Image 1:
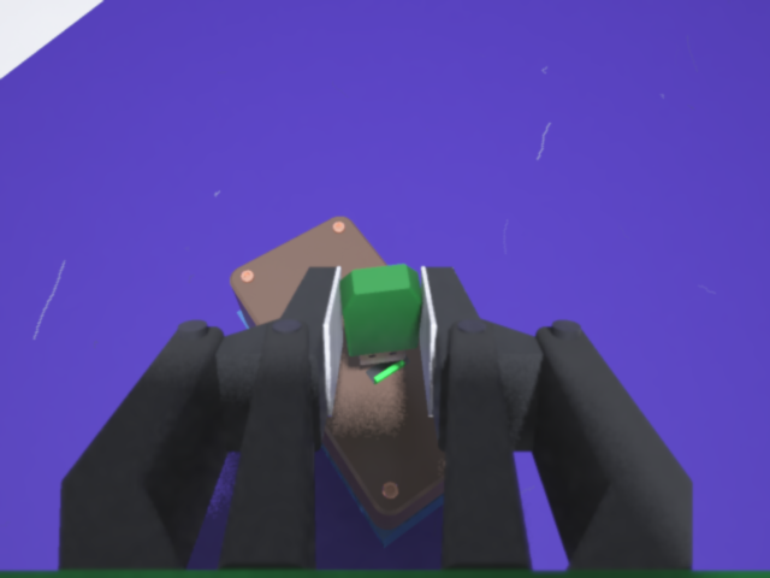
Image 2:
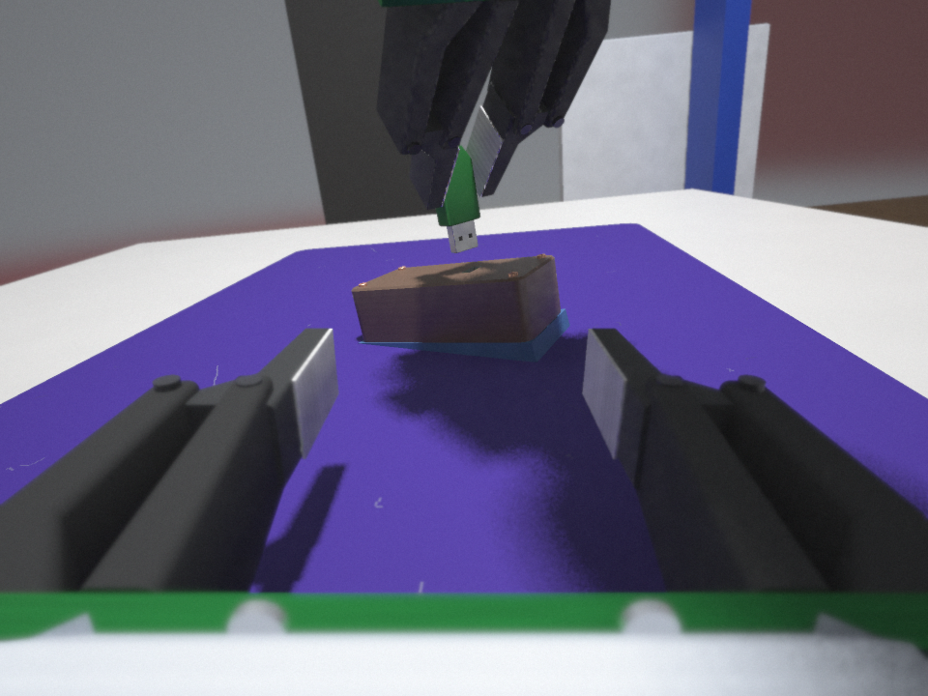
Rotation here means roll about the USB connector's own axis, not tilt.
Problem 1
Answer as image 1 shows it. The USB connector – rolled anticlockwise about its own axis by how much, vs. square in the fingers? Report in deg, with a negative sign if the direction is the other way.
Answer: 8
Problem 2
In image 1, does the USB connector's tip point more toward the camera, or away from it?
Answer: away
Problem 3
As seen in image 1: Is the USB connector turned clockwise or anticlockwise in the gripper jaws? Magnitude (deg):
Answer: anticlockwise, 8°
